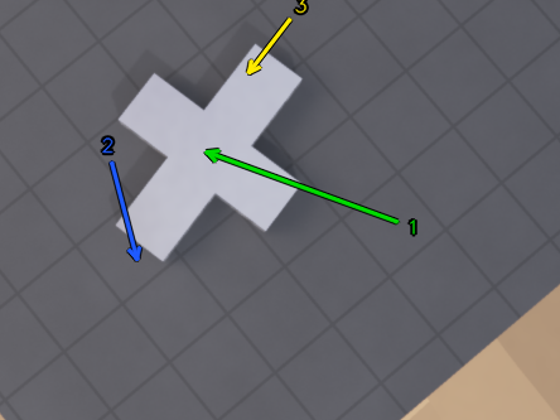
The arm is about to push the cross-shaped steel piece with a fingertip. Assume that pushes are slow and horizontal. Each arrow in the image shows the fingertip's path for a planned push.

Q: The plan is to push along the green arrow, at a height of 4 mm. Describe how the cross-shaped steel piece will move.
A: It slides along with almost no turn.
